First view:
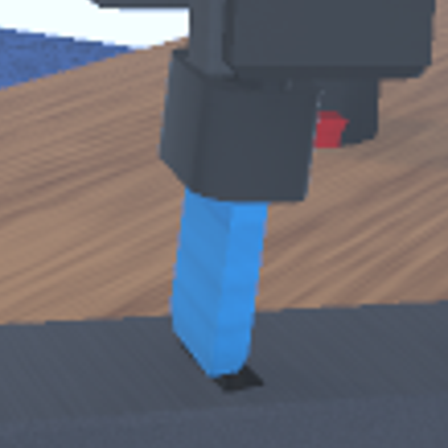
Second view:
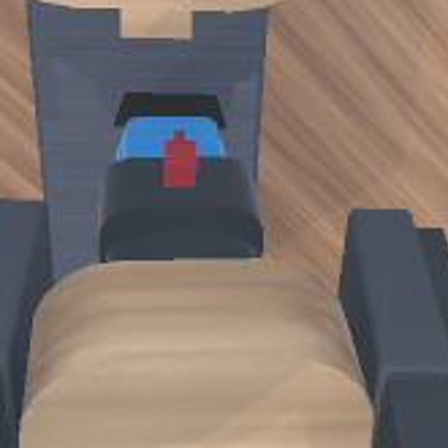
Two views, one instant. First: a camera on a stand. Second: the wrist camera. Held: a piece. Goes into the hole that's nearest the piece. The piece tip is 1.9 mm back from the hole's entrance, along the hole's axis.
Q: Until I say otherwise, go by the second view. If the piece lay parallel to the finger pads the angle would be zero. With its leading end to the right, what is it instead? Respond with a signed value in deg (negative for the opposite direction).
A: -4.4
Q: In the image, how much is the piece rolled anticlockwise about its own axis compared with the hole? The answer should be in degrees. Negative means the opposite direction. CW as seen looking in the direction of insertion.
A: -0.1
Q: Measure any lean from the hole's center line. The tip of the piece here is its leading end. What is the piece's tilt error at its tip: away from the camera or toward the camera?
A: The tip is off by 3.3° away from the camera.
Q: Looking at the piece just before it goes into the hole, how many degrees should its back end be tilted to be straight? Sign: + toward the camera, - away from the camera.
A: -3.3°
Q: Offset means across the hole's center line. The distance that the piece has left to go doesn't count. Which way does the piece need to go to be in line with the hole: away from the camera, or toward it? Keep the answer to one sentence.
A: It needs to go toward the camera.
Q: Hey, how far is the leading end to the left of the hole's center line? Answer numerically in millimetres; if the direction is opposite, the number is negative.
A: -0.2
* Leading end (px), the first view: [207, 353]
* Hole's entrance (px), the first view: [223, 366]
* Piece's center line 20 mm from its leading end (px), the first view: [227, 200]
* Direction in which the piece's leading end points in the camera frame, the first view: [-0.12, 0.98, 0.16]
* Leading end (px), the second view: [170, 129]
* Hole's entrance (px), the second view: [170, 110]
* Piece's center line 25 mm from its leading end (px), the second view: [177, 211]
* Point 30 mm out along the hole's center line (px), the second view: [162, 219]
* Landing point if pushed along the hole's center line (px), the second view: [170, 123]
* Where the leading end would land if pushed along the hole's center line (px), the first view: [207, 367]
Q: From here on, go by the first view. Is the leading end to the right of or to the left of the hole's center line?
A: Left
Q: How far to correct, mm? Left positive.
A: -2.1 mm
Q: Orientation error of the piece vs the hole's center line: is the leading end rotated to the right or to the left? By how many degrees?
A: 4.4 degrees left
